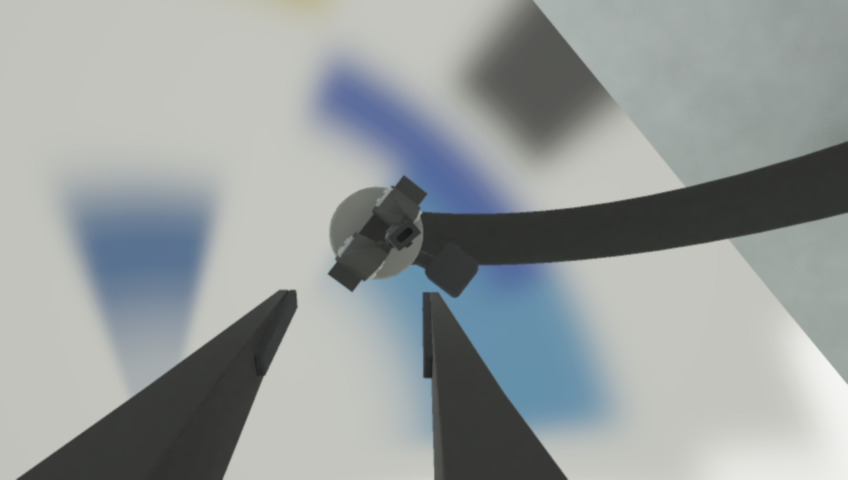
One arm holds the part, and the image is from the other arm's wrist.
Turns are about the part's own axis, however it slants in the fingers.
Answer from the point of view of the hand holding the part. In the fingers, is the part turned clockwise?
No
